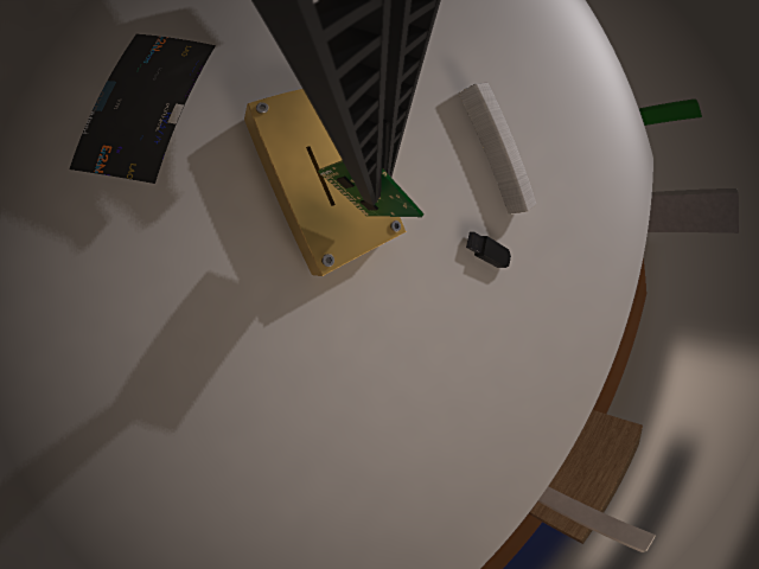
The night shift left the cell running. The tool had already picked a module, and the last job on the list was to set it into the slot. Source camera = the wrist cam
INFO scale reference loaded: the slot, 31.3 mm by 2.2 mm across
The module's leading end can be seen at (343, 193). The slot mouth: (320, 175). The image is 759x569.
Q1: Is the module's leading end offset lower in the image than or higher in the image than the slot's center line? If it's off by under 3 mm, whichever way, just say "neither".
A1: lower

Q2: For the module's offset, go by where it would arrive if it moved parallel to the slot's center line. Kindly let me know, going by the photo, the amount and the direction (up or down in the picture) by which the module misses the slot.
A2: Down, 10.4 mm

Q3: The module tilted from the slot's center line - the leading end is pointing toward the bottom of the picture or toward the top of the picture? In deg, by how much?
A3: 8° up

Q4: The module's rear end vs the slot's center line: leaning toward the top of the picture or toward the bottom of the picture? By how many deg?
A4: 8° down

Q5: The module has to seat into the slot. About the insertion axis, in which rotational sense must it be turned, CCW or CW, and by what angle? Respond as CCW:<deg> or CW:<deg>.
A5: CW:29

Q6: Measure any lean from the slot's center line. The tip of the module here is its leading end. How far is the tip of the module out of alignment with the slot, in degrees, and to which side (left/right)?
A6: 4 degrees, left

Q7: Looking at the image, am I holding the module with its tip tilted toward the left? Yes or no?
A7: Yes
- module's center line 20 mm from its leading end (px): (366, 189)
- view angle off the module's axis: 26°
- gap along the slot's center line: 10.6 mm
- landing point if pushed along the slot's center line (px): (335, 198)
